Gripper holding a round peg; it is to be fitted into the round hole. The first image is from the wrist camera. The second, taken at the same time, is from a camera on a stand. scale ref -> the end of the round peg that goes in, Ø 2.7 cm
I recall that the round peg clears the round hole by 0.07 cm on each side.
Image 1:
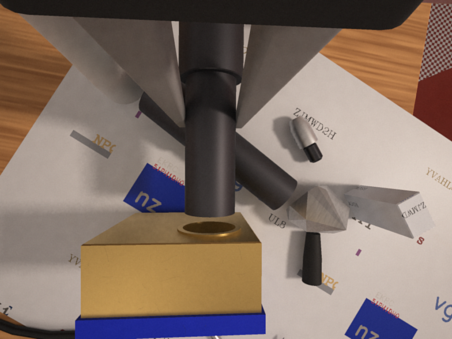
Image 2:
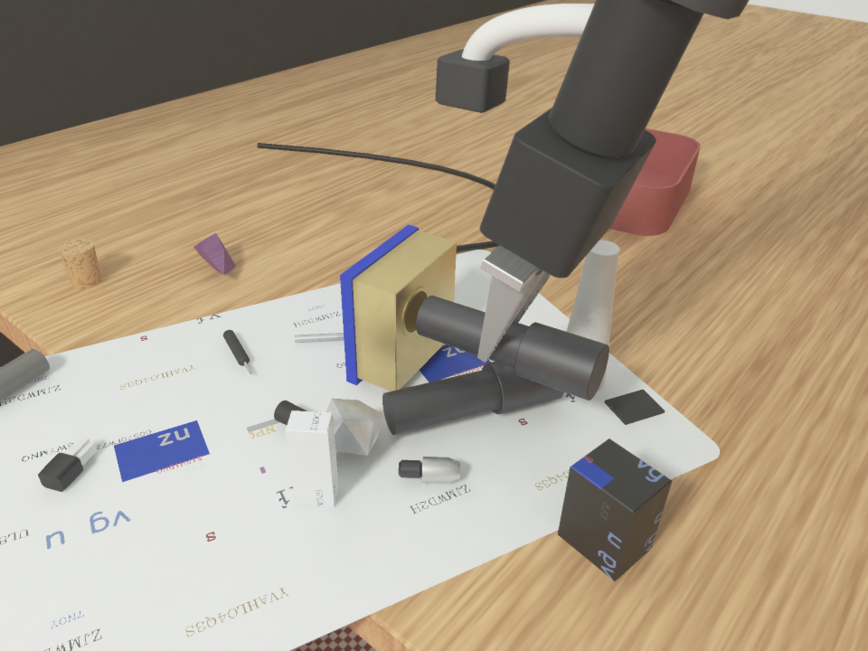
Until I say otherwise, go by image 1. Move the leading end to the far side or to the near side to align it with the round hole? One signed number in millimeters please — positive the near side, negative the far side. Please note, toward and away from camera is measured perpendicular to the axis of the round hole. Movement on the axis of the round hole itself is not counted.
-0.2
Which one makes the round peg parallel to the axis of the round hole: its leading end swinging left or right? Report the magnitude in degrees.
0 deg
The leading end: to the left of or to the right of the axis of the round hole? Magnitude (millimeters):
Right, 0.3 mm
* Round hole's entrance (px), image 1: (209, 226)
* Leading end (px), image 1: (209, 212)
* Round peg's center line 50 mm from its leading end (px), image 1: (210, 119)
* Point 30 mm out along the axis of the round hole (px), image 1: (209, 171)
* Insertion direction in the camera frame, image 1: [0.00, 1.00, 0.00]
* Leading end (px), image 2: (426, 315)
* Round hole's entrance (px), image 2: (416, 311)
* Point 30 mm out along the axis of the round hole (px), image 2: (457, 325)
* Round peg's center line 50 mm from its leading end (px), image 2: (496, 338)
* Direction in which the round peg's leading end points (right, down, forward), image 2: [-0.86, -0.29, 0.42]
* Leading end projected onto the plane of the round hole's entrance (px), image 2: (416, 311)
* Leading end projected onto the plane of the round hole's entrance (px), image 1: (209, 226)
